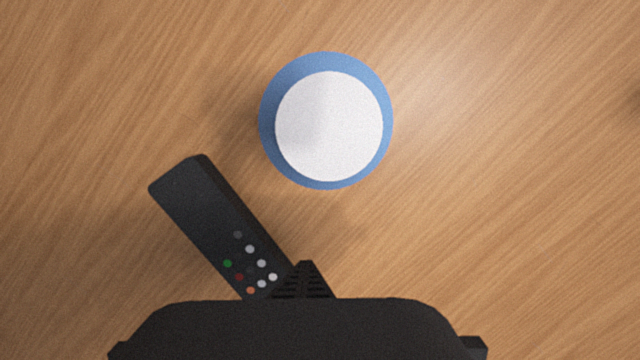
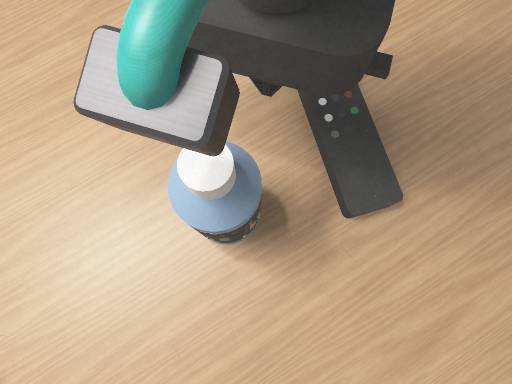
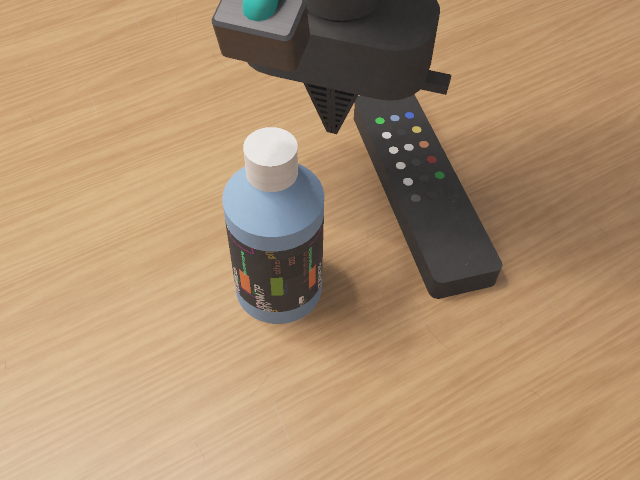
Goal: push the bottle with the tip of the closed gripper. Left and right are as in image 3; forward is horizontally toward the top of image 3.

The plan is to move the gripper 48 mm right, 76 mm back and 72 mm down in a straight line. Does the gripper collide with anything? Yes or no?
Yes
